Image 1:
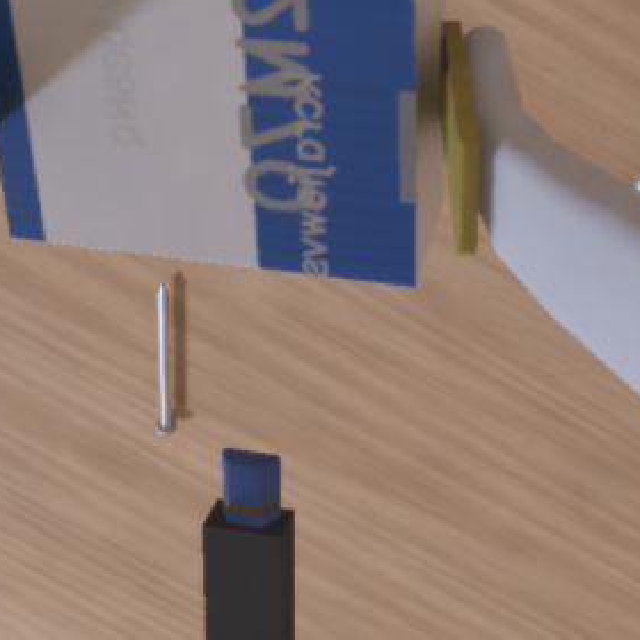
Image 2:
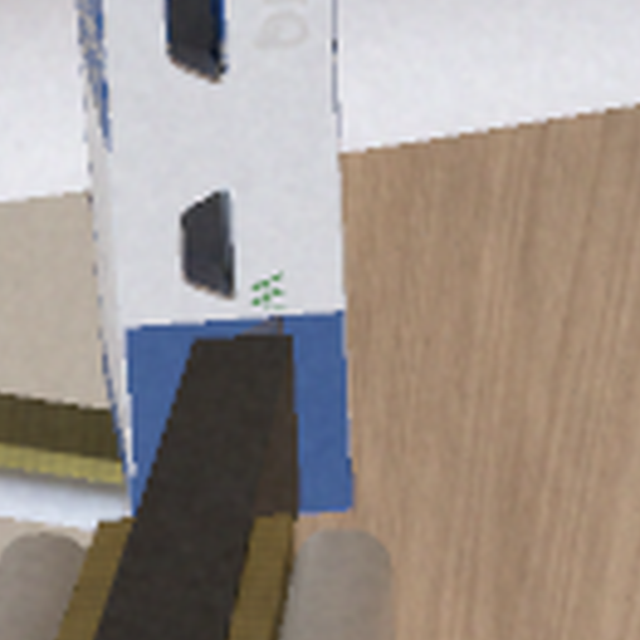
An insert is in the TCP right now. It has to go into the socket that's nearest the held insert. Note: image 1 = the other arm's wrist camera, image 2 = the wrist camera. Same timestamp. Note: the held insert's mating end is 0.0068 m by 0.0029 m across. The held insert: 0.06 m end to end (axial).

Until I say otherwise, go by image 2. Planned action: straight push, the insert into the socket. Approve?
No. Tilt the insert's tail end 10° to the right and 4° away from the viewer, pivoting on its tip. Shift the insert 1.7 mm away from the viewer. Then guide it straight in.

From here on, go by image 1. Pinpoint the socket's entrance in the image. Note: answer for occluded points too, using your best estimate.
[214, 226]

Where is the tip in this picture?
[247, 457]

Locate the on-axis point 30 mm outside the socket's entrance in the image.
[233, 453]

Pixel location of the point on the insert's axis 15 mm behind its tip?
[249, 575]

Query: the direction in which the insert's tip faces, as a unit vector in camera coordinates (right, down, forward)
[0.01, -0.97, -0.26]

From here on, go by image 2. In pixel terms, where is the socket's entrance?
[208, 245]

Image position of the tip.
[259, 373]

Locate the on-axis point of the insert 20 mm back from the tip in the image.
[226, 506]

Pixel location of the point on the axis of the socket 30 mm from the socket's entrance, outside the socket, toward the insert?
[261, 401]

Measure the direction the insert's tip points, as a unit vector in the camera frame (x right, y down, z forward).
[-0.01, -0.37, 0.93]

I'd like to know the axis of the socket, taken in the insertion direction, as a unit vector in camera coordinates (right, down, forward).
[-0.20, -0.38, 0.90]

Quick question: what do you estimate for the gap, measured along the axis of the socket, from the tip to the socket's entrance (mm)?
30.3 mm

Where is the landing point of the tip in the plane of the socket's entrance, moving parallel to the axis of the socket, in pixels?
[206, 219]

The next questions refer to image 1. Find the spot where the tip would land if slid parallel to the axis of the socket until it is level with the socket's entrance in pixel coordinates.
[230, 228]
